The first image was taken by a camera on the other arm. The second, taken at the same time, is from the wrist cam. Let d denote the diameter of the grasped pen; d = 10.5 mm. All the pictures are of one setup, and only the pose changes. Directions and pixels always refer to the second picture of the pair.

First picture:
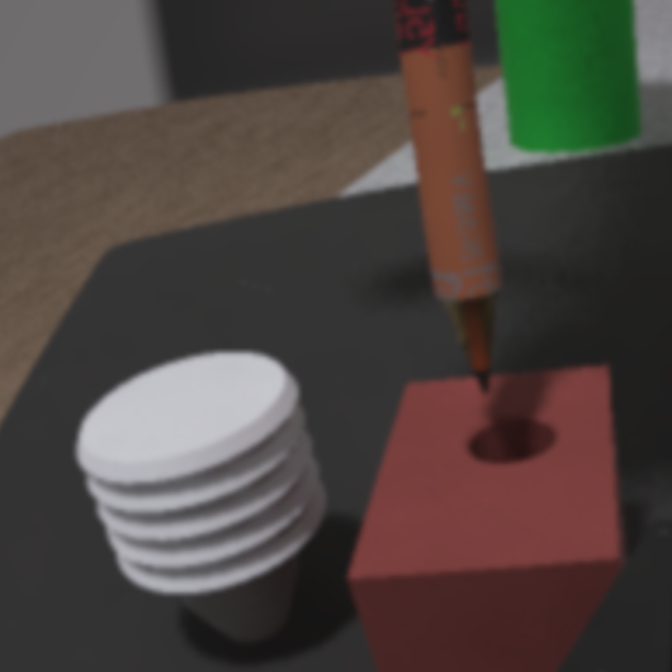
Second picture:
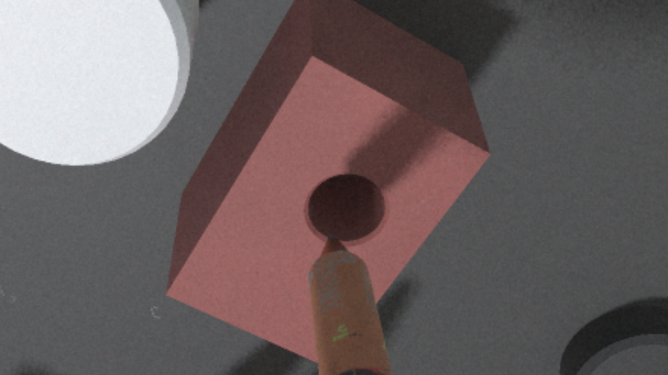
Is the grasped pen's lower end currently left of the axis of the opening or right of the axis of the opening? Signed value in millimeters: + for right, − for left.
-3.2
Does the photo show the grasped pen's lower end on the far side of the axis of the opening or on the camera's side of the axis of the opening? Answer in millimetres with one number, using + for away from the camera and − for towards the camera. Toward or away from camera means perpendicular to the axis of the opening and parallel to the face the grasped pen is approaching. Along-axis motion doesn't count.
-0.4
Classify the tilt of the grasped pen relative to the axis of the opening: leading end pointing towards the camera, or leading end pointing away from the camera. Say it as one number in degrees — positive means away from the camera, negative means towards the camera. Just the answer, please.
7
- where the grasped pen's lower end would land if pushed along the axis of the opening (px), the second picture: [330, 209]
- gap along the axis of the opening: 9.6 mm

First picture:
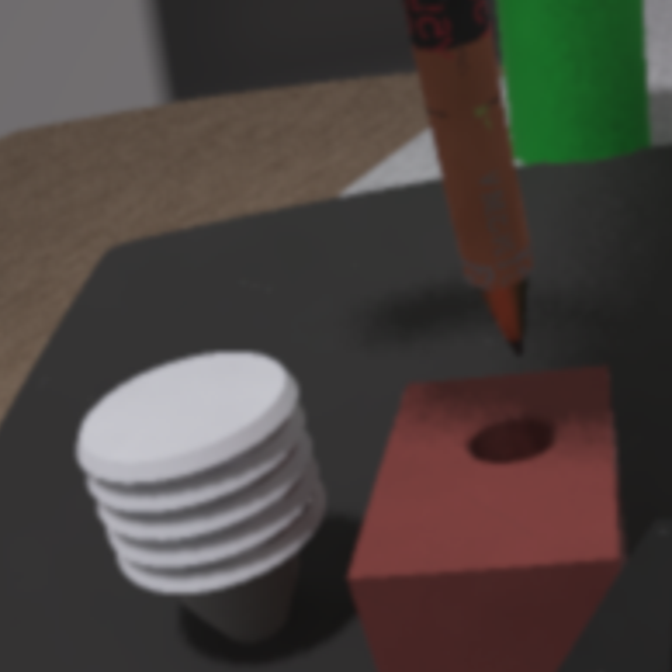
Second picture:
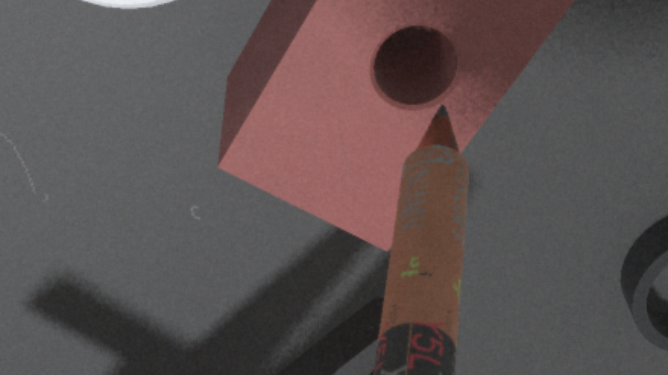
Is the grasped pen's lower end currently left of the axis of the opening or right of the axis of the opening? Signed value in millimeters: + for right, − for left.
2.8
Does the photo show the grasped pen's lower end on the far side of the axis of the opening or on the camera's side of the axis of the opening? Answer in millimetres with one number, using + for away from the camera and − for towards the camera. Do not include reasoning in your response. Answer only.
1.6
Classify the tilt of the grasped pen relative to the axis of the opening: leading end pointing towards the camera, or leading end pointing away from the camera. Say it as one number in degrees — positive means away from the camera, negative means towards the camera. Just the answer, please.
-7
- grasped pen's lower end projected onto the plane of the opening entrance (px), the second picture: [433, 71]
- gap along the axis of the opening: 14.5 mm

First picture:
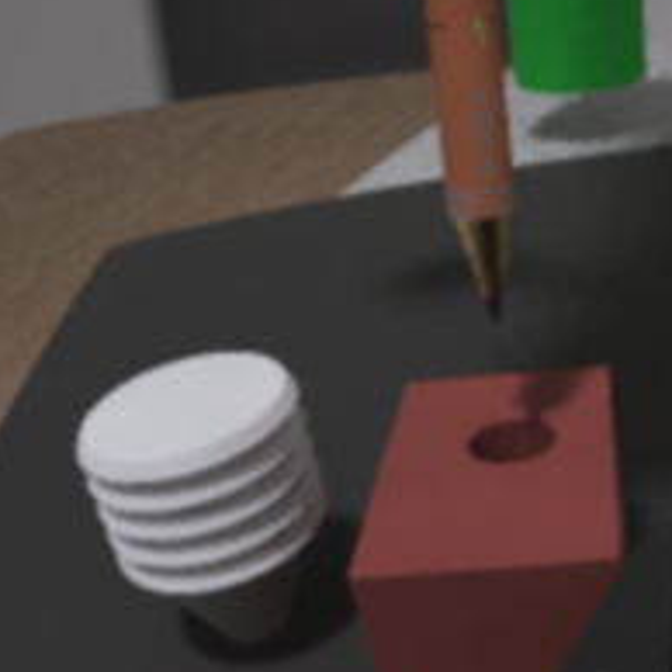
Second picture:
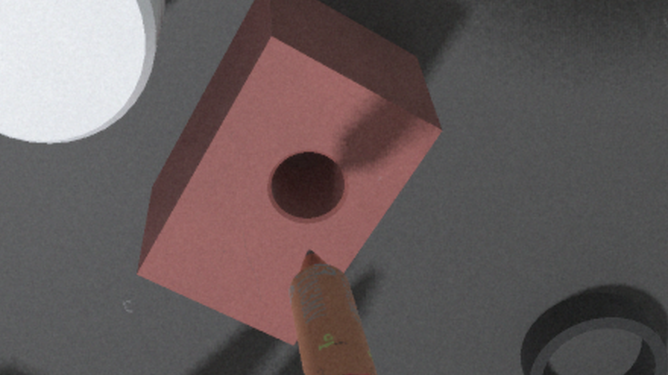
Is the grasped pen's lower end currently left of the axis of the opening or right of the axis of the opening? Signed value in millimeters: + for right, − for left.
-0.7
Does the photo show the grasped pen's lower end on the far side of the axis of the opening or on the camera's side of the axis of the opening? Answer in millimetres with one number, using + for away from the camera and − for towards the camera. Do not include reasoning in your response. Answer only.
2.1
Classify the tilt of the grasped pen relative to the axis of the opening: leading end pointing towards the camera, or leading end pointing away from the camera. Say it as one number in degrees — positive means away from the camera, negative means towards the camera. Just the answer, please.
6
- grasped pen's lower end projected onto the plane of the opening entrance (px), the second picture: [305, 197]
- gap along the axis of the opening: 22.1 mm

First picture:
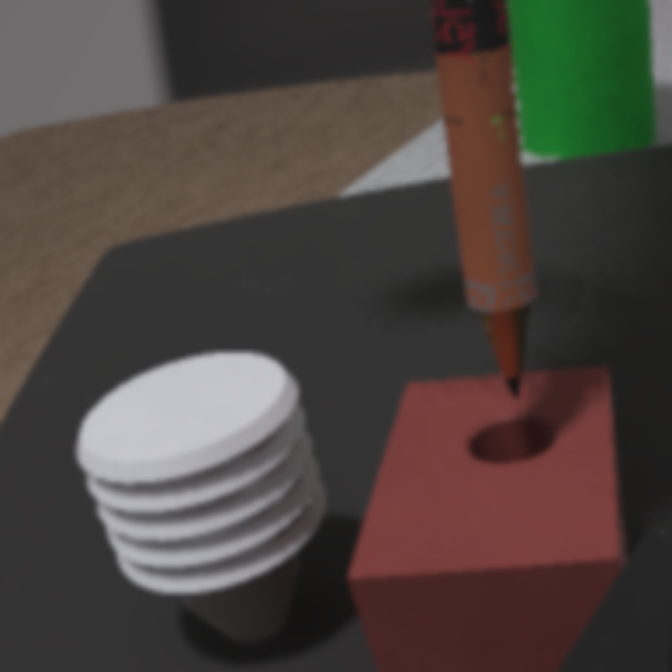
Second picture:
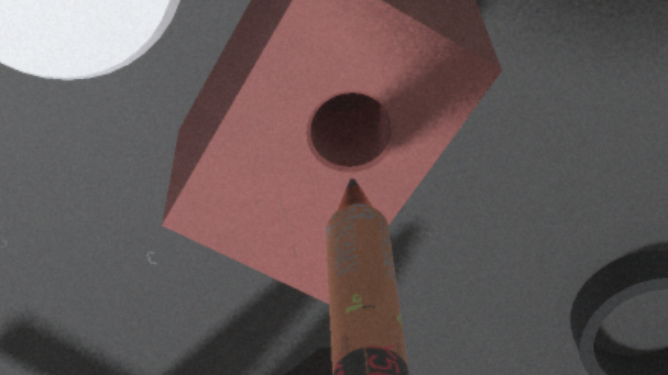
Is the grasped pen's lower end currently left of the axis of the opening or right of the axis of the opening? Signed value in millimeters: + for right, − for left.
-0.6
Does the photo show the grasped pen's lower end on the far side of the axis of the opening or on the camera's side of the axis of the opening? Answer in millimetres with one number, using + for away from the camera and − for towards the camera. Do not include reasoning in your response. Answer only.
4.5
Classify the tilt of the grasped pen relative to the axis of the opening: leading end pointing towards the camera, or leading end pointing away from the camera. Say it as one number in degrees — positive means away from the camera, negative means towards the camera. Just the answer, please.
0
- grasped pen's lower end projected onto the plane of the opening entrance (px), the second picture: [350, 155]
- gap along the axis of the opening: 9.6 mm
